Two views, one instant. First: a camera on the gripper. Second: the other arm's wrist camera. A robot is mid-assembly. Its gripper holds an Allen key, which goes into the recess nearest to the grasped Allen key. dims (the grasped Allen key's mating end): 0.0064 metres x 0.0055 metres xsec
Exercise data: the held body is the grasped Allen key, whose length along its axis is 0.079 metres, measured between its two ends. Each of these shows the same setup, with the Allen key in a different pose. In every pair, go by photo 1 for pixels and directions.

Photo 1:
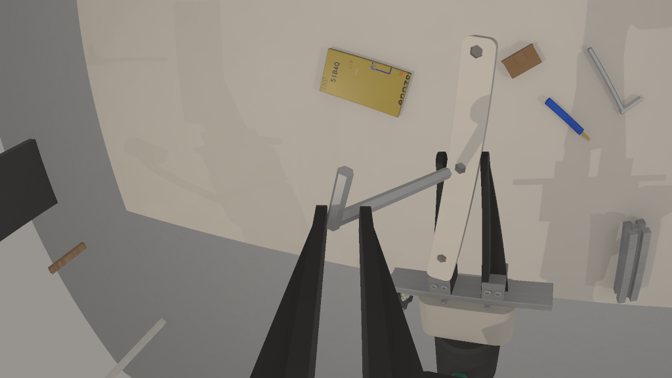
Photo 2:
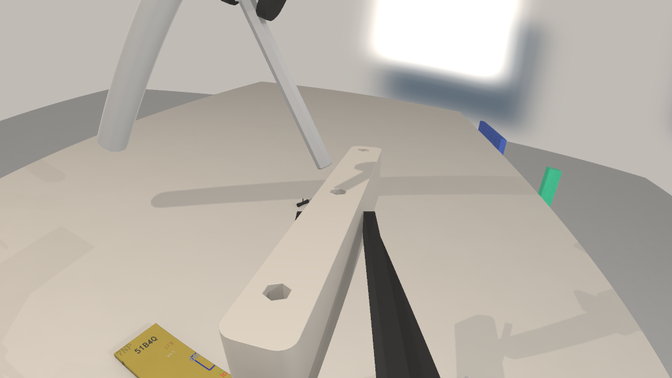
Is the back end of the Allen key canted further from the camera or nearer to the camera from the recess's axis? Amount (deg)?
7 degrees further

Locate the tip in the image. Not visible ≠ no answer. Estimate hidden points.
[447, 172]

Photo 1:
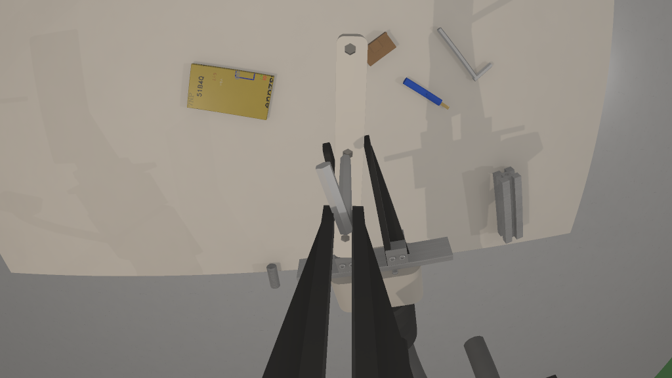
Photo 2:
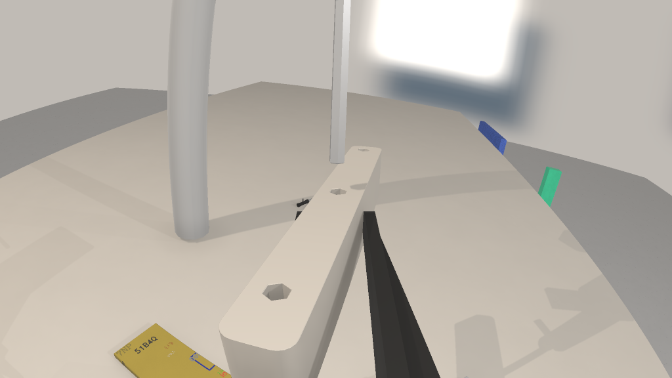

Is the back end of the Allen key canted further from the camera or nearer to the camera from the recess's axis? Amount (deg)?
3 degrees nearer

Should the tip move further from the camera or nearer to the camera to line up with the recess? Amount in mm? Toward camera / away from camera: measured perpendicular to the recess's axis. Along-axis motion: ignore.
1.7 mm further

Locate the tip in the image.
[345, 158]
